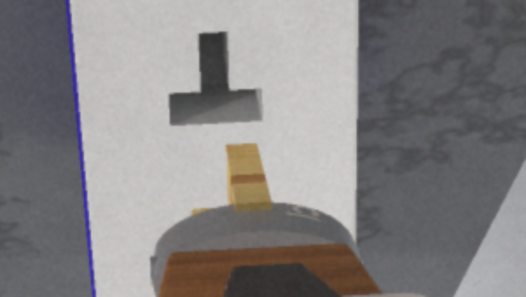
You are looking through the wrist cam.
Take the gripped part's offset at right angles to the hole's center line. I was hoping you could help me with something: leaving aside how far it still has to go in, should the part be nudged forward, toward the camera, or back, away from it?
forward

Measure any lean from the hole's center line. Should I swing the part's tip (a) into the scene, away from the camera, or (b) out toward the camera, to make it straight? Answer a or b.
b

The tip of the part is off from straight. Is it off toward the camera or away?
away

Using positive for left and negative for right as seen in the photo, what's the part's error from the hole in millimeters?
-1.6 mm

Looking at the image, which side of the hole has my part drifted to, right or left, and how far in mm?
Right, 1.6 mm
